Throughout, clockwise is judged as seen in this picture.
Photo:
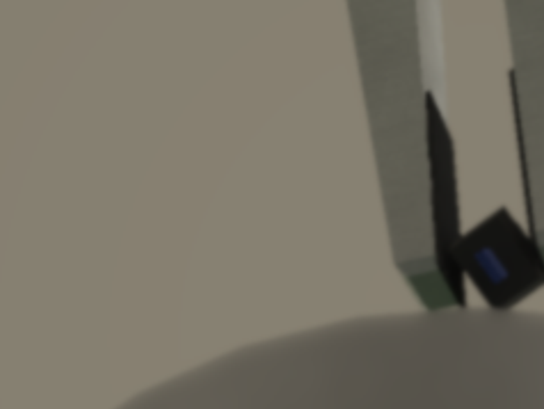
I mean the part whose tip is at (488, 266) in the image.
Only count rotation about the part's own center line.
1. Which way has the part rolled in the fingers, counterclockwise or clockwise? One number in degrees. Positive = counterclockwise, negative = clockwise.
+23
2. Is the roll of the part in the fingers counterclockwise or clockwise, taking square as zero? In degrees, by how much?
23° counterclockwise
